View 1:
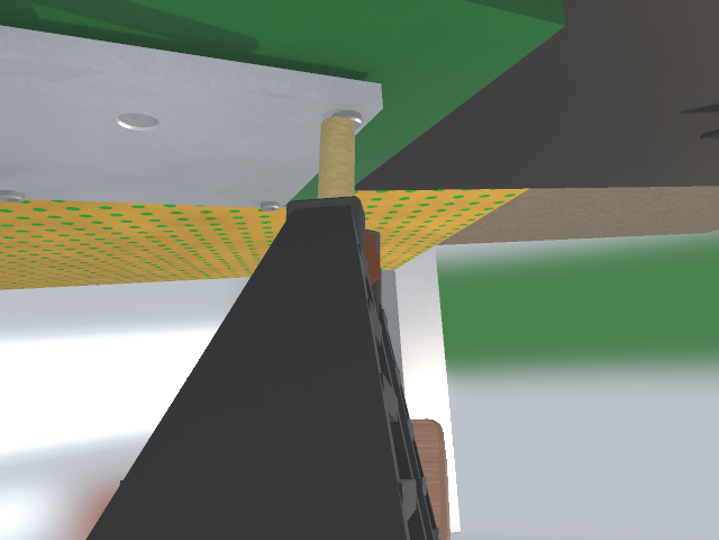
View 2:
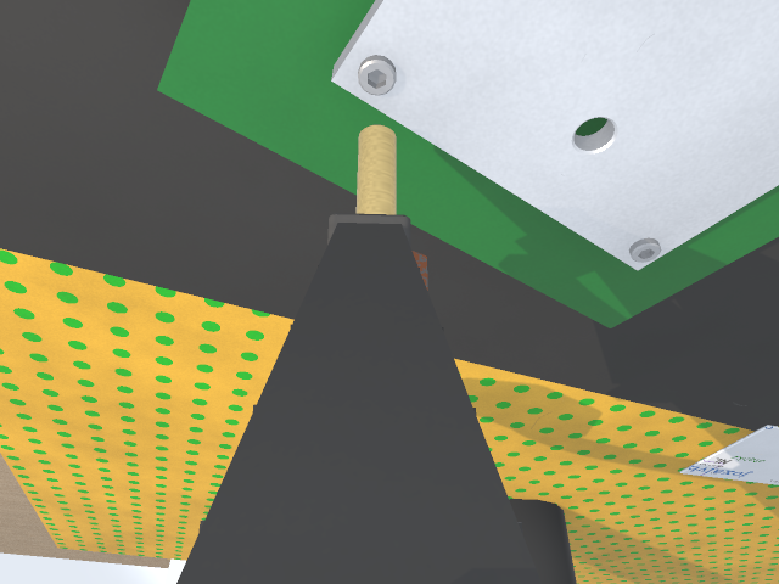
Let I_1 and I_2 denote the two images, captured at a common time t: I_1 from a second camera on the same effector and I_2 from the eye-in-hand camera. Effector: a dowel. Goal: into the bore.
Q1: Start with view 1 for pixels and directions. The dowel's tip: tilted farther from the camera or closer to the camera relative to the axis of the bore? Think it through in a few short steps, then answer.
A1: If it were straight, the dowel would be seen about 66° from end-on
It's seen about 51° from end-on
Its tail end leans 66 - 51 = 15° closer to the camera, so its tip points farther from the camera
So: Farther
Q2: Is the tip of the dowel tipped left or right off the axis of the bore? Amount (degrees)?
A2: Right, 8°
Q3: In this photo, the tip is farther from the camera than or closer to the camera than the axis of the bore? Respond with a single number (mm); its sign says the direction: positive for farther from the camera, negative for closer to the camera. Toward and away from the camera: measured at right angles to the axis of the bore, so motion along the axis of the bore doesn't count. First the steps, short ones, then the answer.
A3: View 1: tip at [338, 124], bore at [138, 122]
View 2: tip at [377, 134], bore at [594, 136]
Let g be the gap along the axis, d the offset away from view 1's camera, and s the offset to the right in view 1
s ≈ 36.4 mm
In view 1 it looks -3.2 mm out along the axis: 0.92 g + 0.39 d - 0.07 s = -3.2
In view 2 it looks -31.0 mm across the axis (right is positive): 0.83 d - 0.55 s = -31.0
Solving: g = 4.9 mm, d = -13.2 mm
So: -13.2
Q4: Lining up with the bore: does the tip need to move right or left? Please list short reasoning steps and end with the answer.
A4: Tip at [338, 124], bore at [138, 122]
Gap along the axis ≈ 4.9 mm
Pushed straight in, it lands at [336, 98]
Its miss has a component of 199.1 px right
Scale that way ≈ 5.47 px/mm
Offset = 199.1 / 5.47 = 36.4 mm
So: Left
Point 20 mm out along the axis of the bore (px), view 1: [139, 223]
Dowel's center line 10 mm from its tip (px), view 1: [336, 170]
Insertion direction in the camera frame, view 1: [-0.07, -0.99, 0.13]
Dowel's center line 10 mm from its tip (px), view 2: [376, 183]
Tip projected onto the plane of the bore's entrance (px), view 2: [378, 117]
